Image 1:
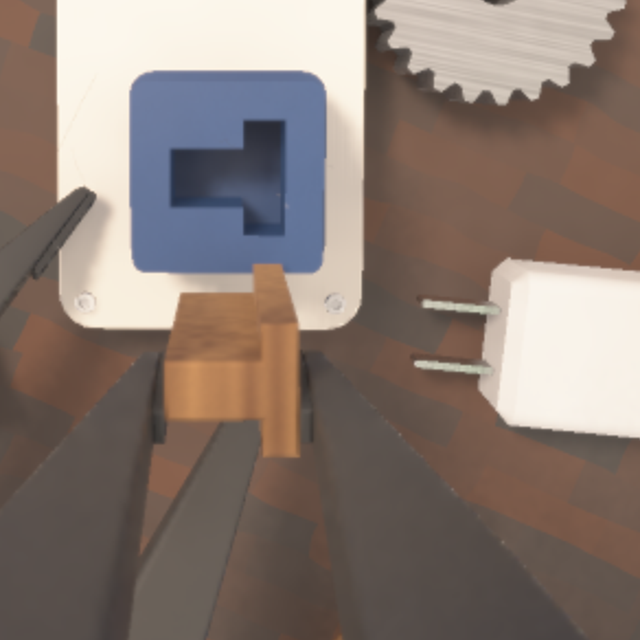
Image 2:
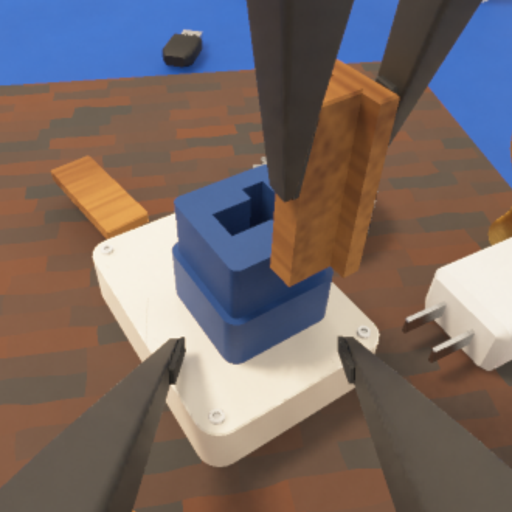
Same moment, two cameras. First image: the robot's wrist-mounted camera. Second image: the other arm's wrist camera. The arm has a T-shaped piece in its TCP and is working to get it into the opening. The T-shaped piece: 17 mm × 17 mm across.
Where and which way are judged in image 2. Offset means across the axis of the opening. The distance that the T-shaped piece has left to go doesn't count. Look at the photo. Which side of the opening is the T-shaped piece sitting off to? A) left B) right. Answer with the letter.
B
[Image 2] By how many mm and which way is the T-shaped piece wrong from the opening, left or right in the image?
15 mm right
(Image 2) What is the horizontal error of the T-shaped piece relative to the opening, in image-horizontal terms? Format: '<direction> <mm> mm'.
right 15 mm
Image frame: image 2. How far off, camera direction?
17 mm too close to the camera.
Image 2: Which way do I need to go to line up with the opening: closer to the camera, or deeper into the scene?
Deeper into the scene.
